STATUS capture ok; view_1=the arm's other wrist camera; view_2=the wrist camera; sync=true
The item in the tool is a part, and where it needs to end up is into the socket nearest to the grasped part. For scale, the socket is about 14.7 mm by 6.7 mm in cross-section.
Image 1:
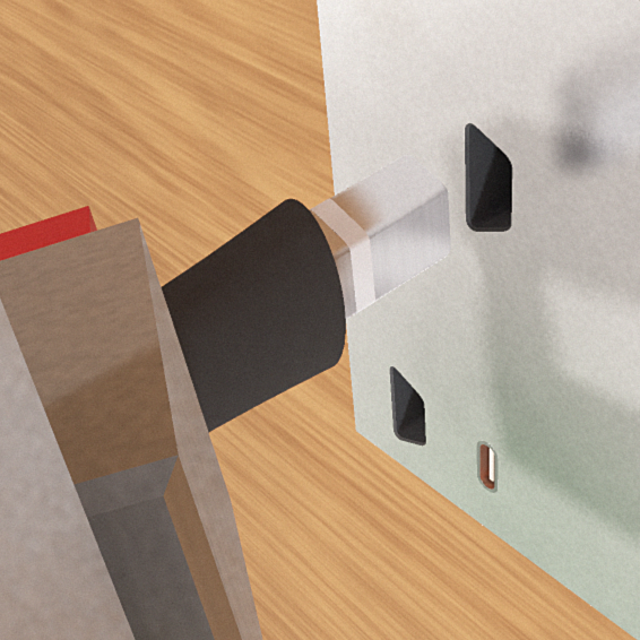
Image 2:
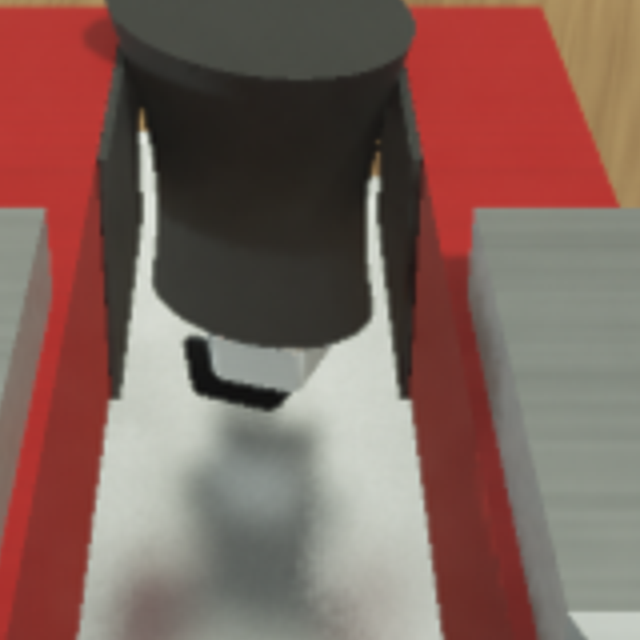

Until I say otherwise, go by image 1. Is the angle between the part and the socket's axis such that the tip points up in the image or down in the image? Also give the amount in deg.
Up, 2 degrees
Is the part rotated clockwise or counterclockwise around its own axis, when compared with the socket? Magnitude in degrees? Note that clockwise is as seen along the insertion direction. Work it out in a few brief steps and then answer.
Across its tip, its midline runs from (426,162) to (432,260)
Matched to the socket, that would run from (428,163) to (431,259)
So it's rolled about 2° counterclockwise
So: Counterclockwise, 2 degrees
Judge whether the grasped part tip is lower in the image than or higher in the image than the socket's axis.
Higher
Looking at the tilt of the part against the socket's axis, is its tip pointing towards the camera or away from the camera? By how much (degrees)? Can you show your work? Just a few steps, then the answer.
Tip at (429,212)
30 mm back along its center line: (227,336)
If it were straight, that would be at (219,332)
The difference has a component of 4.1 px towards the camera
At about 3.73 px/mm, that's 4.1 / 3.73 = 1.1 mm
Its tail end leans asin(1.1 / 30) = 2° that way, so its tip points away from the camera
So: Away, 2 degrees
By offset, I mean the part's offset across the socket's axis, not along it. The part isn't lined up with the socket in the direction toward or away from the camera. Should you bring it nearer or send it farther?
Farther
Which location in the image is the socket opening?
(488,186)
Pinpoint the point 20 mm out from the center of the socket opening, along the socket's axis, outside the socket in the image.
(360,258)
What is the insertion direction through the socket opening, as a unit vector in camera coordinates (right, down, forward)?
[0.84, -0.46, 0.29]
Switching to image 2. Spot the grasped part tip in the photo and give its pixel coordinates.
(262,359)
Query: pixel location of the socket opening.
(241,374)
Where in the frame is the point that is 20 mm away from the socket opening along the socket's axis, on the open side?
(238,300)
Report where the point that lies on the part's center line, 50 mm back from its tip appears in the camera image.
(259,137)
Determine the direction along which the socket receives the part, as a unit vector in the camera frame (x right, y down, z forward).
[0.00, 0.60, 0.80]
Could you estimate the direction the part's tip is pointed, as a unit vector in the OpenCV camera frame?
[0.01, 0.57, 0.82]
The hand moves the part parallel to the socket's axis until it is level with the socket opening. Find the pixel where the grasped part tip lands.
(262,400)
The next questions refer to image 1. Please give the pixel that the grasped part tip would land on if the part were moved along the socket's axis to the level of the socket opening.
(504,170)
